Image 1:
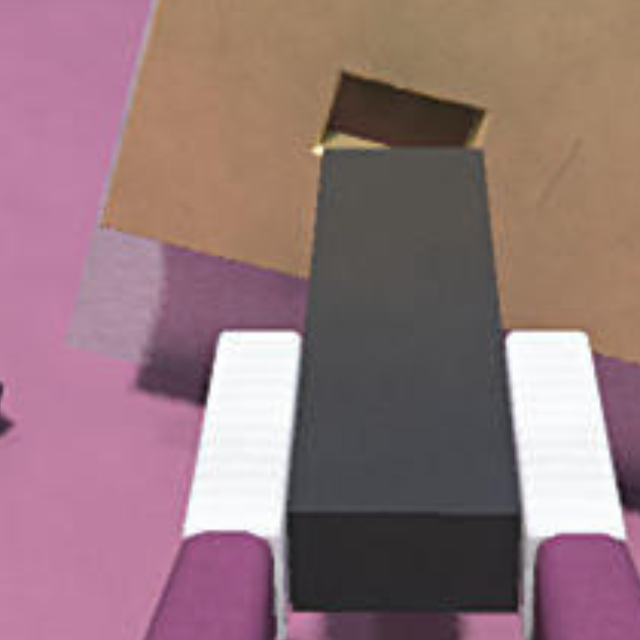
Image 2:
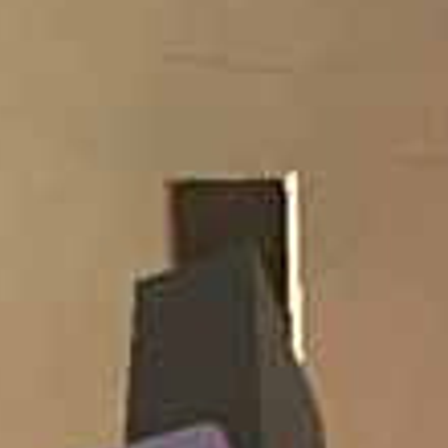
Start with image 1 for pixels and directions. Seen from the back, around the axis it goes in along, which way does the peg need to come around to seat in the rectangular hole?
Clockwise
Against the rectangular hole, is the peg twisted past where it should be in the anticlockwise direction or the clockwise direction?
anticlockwise
